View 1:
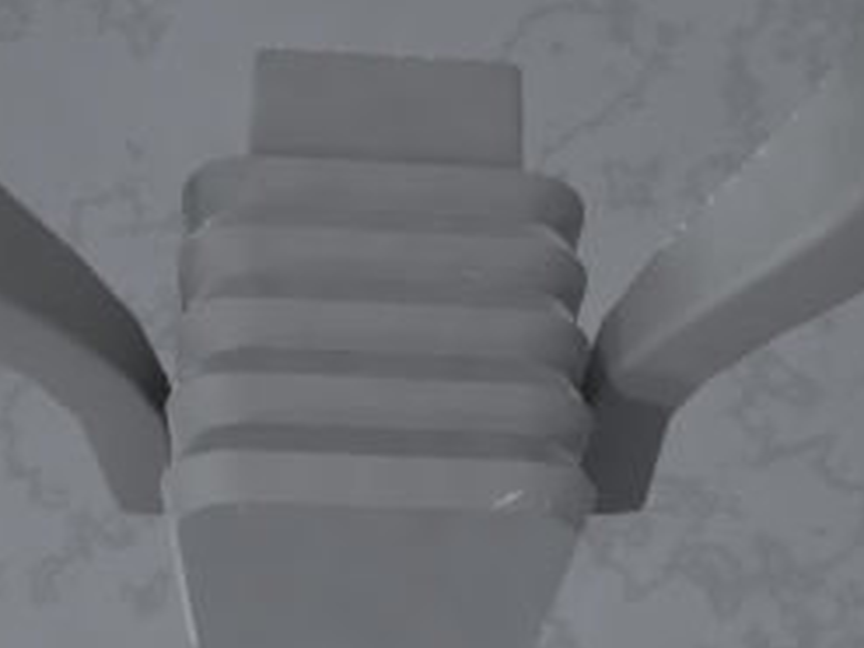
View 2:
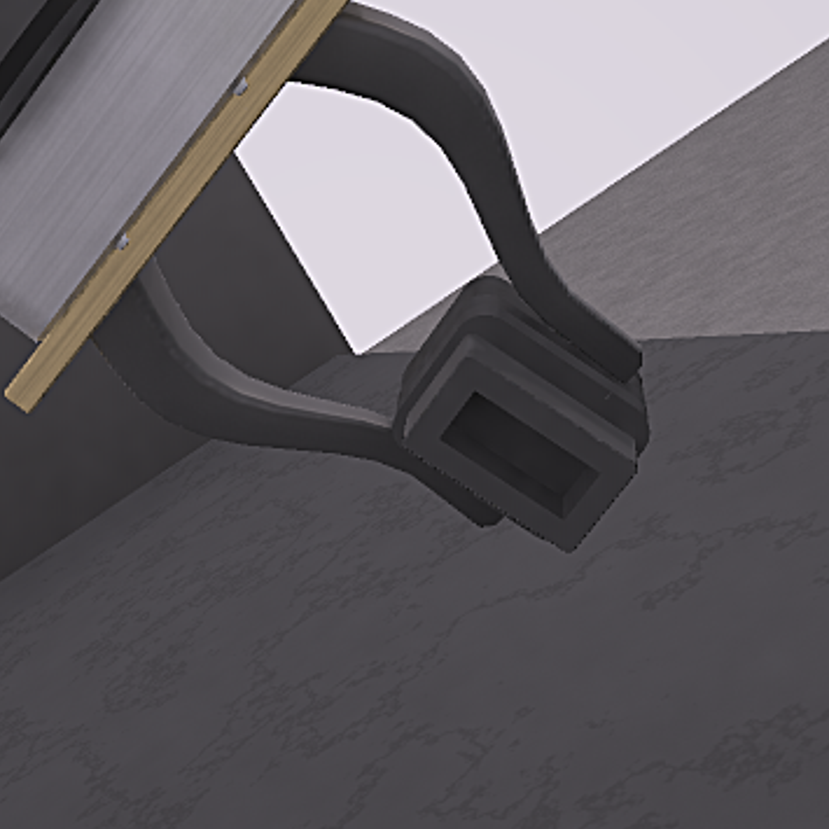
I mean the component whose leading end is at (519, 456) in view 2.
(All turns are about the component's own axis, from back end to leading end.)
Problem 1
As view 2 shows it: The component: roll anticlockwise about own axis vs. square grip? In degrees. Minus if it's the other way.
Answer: +5
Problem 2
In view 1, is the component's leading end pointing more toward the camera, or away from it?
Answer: away
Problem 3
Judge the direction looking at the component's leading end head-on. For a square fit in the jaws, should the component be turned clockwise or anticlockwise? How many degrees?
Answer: clockwise, 5°
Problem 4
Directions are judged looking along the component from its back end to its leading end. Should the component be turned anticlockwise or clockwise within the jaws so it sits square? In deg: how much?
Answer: anticlockwise, 5°
